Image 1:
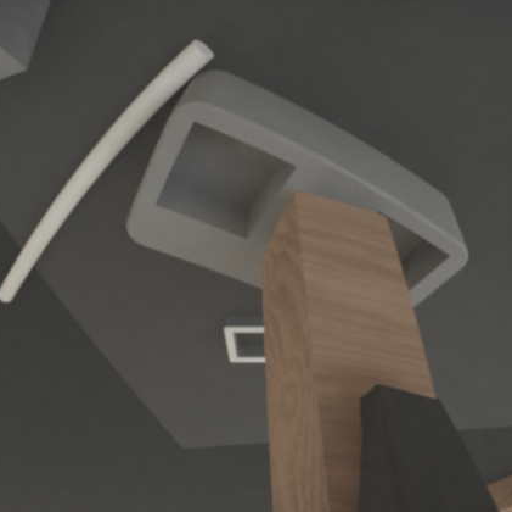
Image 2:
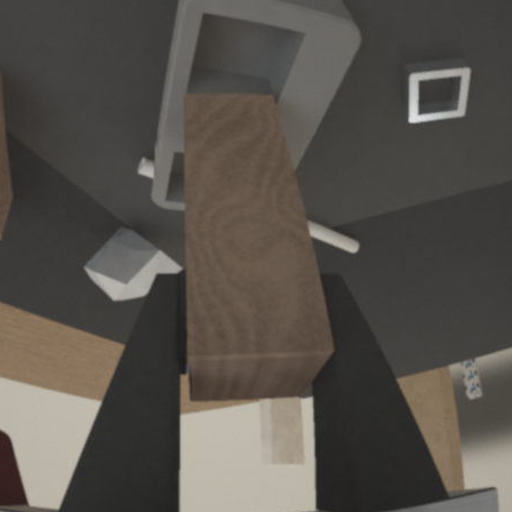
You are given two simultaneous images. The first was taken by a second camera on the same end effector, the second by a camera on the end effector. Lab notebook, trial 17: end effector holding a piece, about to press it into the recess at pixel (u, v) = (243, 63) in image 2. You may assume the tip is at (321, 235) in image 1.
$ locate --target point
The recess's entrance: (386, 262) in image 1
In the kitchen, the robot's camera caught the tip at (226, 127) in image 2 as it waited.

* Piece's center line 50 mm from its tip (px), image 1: (346, 406)
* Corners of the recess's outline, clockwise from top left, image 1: (378, 210), (450, 255), (391, 306), (322, 272)
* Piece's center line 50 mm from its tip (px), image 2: (242, 265)
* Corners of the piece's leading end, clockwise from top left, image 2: (185, 94), (270, 95), (261, 157), (186, 157)
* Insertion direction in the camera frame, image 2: [0.00, -0.90, 0.43]
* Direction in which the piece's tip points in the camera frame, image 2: [-0.03, -0.86, 0.52]
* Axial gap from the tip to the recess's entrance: 2.6 mm
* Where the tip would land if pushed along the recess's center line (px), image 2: (225, 121)
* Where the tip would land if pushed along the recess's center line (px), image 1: (321, 230)
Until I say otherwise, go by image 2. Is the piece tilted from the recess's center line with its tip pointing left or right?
Left
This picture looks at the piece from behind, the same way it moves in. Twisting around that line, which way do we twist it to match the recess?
Clockwise.
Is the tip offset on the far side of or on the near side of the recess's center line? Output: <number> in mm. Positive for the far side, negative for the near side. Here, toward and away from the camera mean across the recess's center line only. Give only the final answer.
20.8
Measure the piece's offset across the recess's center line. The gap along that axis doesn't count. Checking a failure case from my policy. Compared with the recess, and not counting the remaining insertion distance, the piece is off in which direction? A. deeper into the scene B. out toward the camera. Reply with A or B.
A
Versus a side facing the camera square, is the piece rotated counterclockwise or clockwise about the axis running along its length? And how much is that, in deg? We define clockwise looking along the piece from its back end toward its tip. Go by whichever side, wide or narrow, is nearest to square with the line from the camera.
Clockwise, 9°
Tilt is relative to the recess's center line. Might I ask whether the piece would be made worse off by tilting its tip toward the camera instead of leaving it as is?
No
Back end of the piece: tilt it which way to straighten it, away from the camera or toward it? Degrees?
Away from the camera, 5°
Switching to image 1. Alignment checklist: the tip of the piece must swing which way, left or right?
right
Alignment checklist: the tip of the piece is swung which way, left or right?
left
